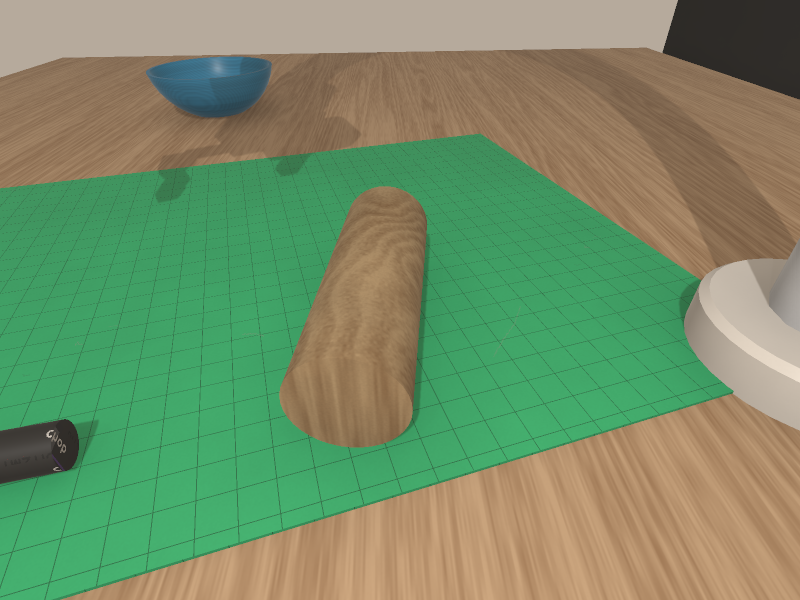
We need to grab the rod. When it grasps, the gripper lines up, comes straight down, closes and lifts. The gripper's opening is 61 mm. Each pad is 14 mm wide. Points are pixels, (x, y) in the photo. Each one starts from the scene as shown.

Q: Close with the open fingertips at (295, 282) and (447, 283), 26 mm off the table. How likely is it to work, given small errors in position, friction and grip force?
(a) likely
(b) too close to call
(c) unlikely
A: b

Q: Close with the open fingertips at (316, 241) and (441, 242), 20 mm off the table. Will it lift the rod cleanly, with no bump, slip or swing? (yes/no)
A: yes

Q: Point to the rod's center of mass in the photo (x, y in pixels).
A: (371, 292)

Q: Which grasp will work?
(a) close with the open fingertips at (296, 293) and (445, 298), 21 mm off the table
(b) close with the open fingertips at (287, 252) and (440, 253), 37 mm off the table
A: (a)

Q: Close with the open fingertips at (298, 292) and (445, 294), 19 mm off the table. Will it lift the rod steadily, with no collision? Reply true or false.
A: true

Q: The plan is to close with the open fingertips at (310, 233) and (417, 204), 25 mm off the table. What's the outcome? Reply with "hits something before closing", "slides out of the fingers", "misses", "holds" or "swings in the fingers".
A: slides out of the fingers
